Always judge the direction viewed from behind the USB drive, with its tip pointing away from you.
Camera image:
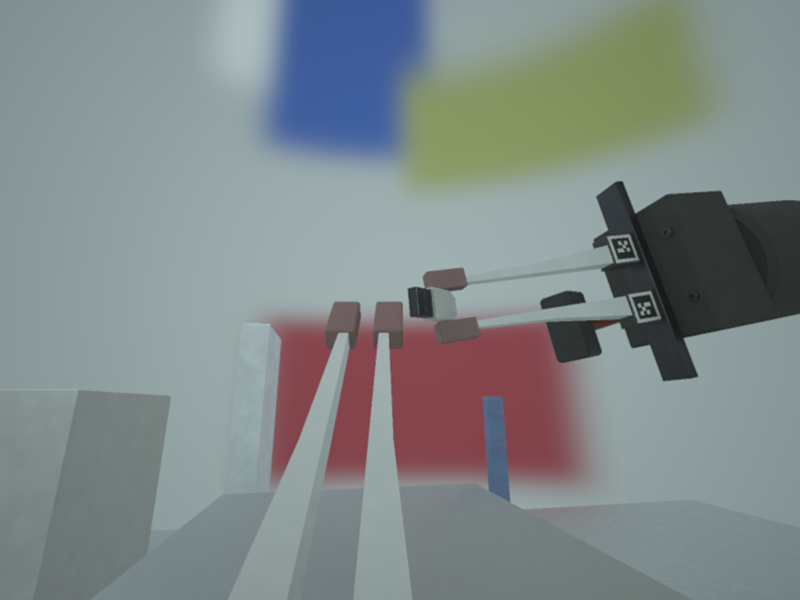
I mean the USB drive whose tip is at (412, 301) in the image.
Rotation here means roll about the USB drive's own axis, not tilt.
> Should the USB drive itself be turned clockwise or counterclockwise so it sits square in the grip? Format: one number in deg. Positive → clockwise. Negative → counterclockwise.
8.1
